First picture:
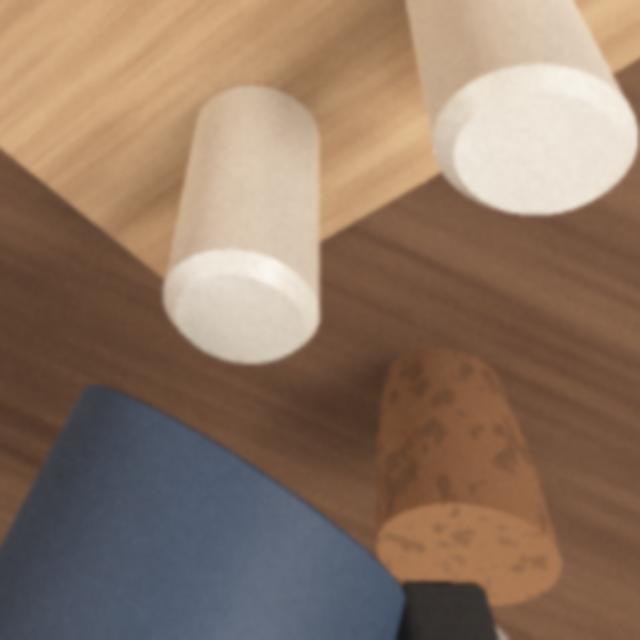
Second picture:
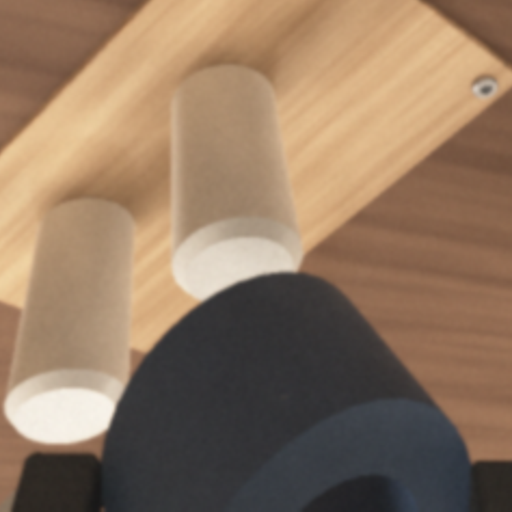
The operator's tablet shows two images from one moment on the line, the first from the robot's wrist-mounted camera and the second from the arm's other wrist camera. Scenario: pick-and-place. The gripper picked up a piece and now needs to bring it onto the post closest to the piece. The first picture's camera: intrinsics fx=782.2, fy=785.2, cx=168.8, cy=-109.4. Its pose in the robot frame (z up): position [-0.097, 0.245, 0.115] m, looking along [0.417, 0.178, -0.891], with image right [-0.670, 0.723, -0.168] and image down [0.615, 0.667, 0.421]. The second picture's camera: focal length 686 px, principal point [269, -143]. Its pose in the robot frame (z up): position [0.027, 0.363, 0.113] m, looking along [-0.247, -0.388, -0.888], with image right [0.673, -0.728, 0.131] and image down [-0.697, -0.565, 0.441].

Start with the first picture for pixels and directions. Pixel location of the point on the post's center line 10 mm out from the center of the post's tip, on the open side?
[229, 410]

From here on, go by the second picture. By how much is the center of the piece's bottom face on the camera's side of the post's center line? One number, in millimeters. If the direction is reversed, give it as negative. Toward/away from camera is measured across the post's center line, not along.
0.8

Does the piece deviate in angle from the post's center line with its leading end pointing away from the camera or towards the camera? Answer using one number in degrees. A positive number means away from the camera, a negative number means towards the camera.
19

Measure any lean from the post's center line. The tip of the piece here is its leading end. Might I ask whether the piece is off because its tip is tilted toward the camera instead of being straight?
No

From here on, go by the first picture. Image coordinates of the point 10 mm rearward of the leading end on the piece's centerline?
[182, 614]

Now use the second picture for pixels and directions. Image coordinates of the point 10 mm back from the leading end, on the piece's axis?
[287, 495]

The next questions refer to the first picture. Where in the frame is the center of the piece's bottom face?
[232, 486]

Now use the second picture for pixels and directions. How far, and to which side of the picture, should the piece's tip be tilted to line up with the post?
20° to the right

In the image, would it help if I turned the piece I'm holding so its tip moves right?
Yes

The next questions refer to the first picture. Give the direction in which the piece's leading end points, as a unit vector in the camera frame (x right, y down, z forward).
[0.48, -0.64, 0.60]

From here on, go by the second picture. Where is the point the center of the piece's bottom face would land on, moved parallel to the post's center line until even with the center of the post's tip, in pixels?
[232, 270]

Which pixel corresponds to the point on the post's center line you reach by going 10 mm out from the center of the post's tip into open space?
[247, 354]

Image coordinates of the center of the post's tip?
[239, 273]

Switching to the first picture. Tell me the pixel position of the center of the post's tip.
[238, 320]

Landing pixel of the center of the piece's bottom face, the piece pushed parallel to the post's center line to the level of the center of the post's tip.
[246, 325]

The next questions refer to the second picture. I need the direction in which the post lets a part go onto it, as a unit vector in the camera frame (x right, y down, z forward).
[-0.13, -0.44, 0.89]

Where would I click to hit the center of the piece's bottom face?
[245, 413]

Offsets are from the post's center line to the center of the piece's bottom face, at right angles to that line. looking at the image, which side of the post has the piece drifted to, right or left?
left

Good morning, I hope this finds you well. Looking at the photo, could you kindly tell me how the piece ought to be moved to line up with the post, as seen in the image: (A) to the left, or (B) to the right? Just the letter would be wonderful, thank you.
B
